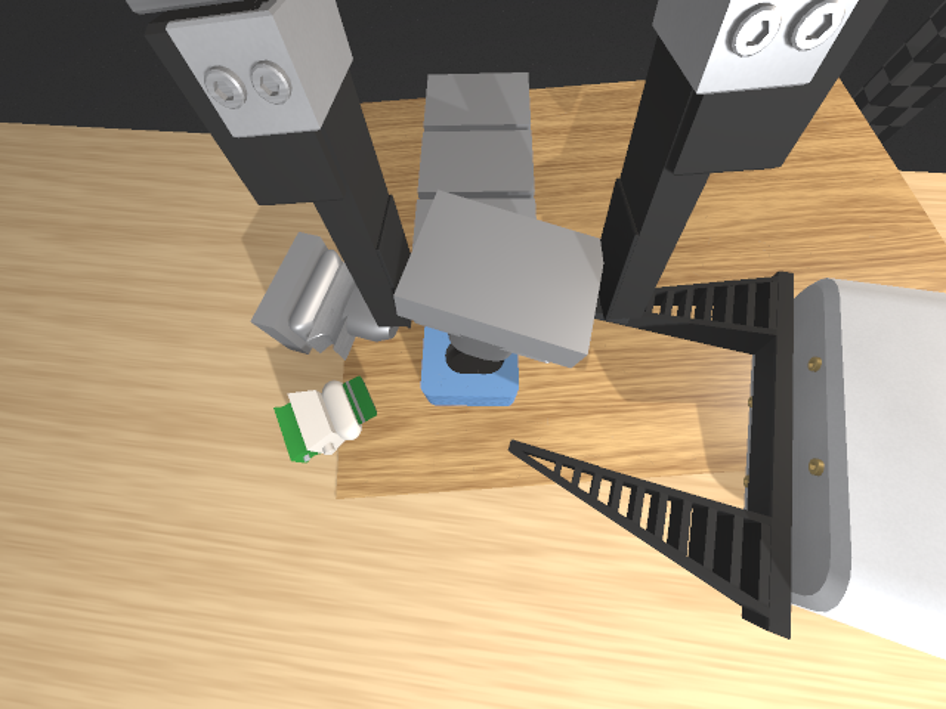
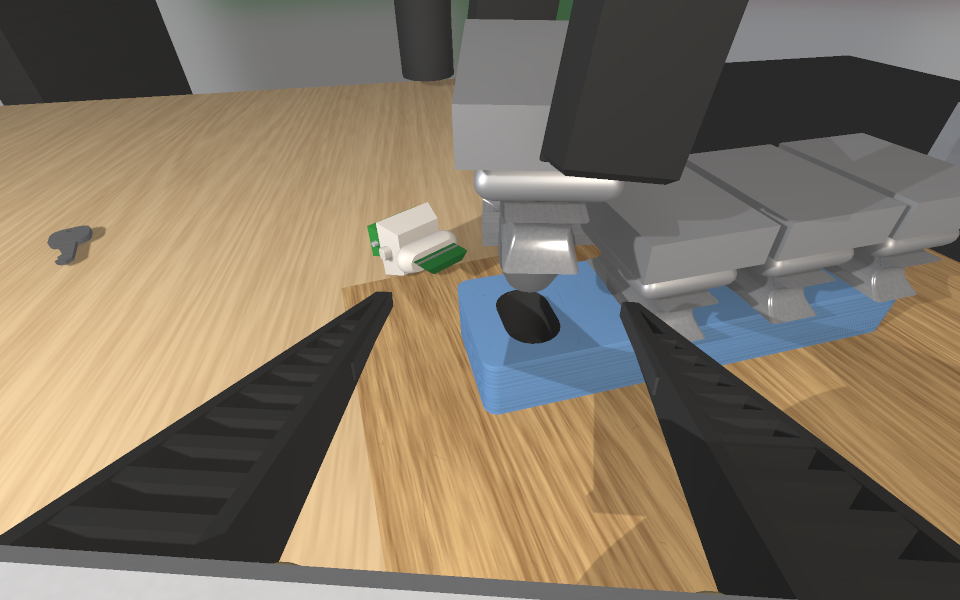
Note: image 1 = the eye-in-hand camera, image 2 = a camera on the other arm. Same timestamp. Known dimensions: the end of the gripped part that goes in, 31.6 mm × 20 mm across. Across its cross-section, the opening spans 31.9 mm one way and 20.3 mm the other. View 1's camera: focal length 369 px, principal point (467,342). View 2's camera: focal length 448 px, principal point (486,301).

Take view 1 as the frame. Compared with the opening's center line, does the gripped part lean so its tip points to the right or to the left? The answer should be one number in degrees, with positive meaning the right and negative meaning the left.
-8

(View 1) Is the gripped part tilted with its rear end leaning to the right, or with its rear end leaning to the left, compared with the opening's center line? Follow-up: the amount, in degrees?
Right, 8°

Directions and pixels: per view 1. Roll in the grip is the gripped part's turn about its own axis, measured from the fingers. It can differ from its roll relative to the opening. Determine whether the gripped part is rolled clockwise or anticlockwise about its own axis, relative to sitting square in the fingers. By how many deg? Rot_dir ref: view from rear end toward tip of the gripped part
Clockwise, 16°

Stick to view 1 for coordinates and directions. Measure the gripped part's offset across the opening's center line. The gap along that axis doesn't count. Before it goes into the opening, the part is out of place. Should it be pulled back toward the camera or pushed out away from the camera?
Pushed out

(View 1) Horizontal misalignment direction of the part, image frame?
right

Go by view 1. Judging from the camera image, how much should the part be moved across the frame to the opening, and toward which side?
2.7 mm toward the left

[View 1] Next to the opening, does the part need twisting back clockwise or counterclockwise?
counterclockwise

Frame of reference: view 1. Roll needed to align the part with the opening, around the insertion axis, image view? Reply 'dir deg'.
ccw 15
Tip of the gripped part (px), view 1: (480,342)
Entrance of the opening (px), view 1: (475,355)
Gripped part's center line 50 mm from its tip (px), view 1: (498,290)
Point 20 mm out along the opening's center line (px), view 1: (474,341)
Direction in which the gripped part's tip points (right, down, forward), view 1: [-0.10, 0.36, 0.93]
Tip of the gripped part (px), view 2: (527,267)
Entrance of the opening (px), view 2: (527,314)
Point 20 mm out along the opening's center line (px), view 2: (529,270)
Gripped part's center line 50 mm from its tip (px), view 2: (542,120)
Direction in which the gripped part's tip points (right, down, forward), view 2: [-0.01, 0.70, 0.71]
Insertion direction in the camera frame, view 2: [0.02, 0.79, 0.62]
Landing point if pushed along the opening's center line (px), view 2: (525,319)
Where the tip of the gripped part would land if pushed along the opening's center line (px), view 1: (480,358)
